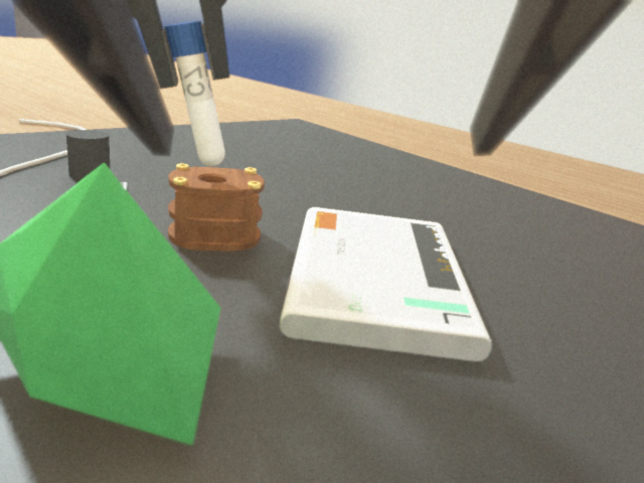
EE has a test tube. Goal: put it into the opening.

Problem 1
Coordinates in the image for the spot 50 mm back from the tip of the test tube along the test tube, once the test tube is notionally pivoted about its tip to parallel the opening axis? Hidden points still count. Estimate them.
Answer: (218, 42)

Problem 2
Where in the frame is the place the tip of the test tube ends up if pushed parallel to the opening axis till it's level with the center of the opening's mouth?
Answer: (213, 179)

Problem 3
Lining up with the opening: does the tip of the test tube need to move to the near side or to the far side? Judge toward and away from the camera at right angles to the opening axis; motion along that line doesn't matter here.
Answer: Far side

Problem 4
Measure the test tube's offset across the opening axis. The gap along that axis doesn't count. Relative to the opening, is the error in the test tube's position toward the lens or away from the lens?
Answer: Toward the lens

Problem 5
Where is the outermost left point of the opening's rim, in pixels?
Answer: (199, 177)

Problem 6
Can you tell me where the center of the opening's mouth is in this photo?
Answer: (213, 178)

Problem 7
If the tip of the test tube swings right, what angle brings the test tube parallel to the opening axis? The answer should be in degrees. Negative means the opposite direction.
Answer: -14

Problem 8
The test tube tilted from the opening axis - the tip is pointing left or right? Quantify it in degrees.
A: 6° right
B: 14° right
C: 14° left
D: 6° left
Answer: B

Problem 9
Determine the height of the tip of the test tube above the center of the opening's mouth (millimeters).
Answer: 6.7 mm

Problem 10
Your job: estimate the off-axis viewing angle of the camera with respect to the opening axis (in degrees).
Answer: 73°
